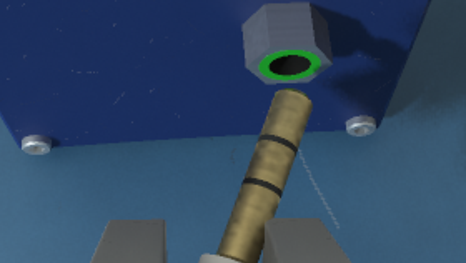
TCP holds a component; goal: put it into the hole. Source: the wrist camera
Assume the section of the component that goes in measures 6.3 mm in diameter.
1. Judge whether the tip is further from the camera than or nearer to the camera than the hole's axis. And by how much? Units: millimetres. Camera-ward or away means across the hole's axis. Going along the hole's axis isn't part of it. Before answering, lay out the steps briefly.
Tip at (295, 95), hole at (289, 65)
Gap along the axis ≈ 7.1 mm
Pushed straight in, it lands at (291, 56)
Its miss has a component of 8.3 px nearer to the camera
Scale that way ≈ 2.94 px/mm
Offset = 8.3 / 2.94 = 2.8 mm
Answer: Nearer, 2.8 mm
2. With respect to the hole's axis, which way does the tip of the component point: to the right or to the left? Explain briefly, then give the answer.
Tip at (295, 95)
20 mm back along its center line: (255, 207)
If it were straight, that would be at (308, 213)
The difference has a component of 51.9 px to the left
At about 6.59 px/mm, that's 51.9 / 6.59 = 7.9 mm
Its tail end leans asin(7.9 / 20) = 23° that way, so its tip points to the right
Answer: Right
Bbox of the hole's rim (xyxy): [268, 54, 310, 75]
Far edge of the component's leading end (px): (296, 101)
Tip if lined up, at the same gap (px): (294, 103)
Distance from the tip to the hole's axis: 2.8 mm
